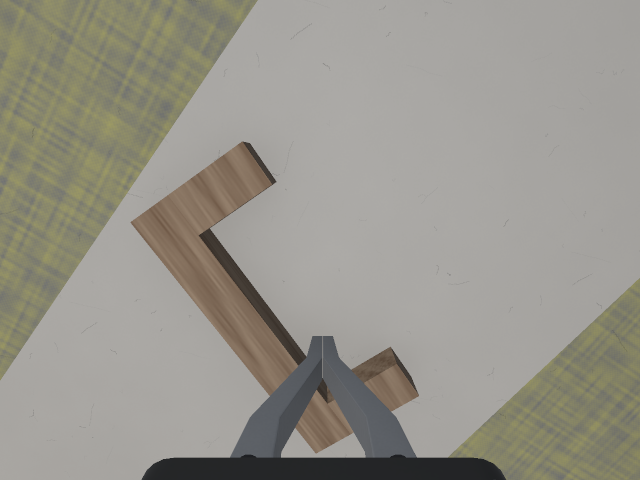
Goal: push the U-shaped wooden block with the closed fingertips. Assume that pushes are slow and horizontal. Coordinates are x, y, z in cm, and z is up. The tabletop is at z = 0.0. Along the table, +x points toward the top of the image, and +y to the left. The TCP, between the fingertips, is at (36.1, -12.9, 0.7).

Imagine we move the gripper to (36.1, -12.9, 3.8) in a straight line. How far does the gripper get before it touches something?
All the way
